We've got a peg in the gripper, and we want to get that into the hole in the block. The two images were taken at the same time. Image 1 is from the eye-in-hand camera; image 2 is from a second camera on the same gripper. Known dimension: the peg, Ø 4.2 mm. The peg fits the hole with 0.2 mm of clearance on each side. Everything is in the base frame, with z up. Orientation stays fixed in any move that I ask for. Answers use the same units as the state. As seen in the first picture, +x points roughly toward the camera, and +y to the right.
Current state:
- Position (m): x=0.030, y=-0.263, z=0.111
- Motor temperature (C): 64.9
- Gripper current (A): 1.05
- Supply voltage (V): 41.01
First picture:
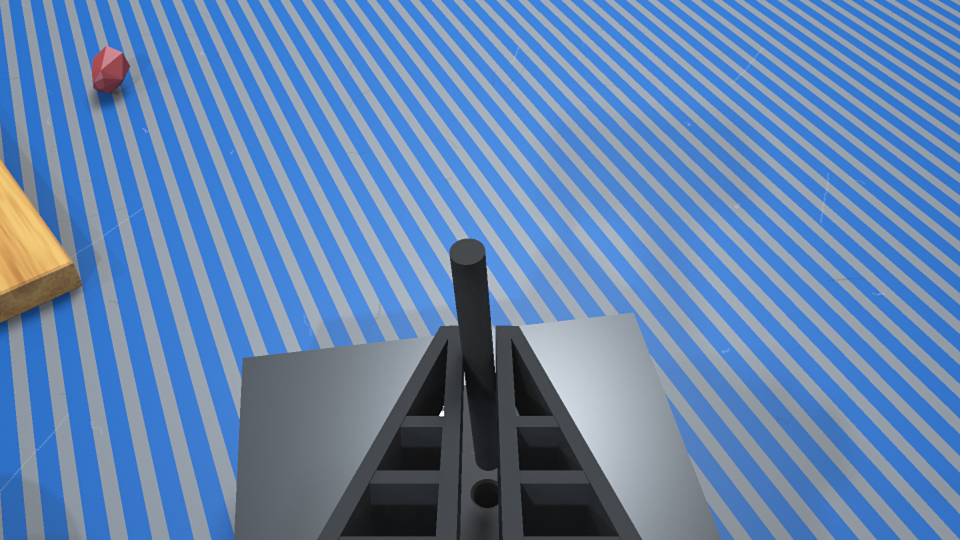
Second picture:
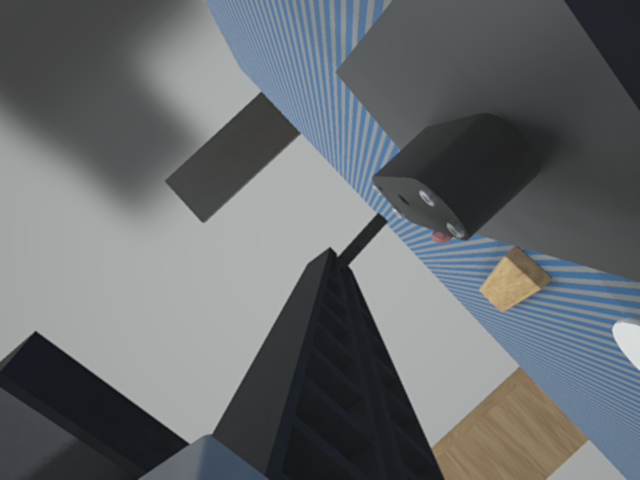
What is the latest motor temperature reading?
64.9 C
